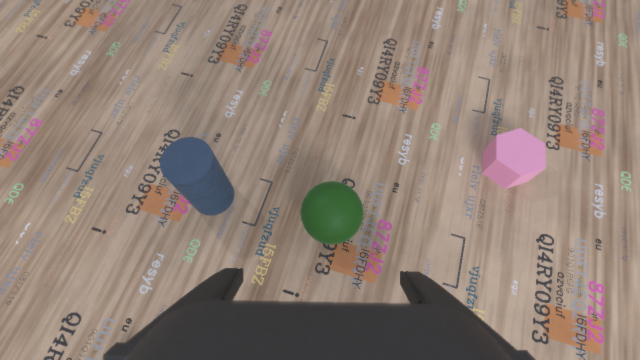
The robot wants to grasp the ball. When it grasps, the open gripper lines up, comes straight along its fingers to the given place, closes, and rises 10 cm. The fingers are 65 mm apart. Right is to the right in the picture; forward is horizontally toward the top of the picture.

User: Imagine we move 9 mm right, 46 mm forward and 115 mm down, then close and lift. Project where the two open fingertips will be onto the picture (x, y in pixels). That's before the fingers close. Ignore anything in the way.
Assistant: [290, 236] and [376, 238]

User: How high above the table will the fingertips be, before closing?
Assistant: 16 mm

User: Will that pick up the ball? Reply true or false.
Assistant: false

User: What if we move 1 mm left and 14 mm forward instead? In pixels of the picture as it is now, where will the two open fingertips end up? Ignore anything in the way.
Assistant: [244, 240] and [395, 243]

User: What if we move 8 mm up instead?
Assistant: [239, 271] and [403, 274]

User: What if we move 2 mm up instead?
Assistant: [243, 273] and [400, 276]

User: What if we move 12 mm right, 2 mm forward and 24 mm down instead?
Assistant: [278, 278] and [413, 280]

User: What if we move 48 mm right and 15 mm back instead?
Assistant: [360, 313] and [524, 316]

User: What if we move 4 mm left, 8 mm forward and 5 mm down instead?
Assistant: [238, 257] and [386, 259]

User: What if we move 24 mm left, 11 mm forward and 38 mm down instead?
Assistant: [213, 264] and [338, 267]

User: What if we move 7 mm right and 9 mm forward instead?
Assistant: [260, 252] and [413, 254]
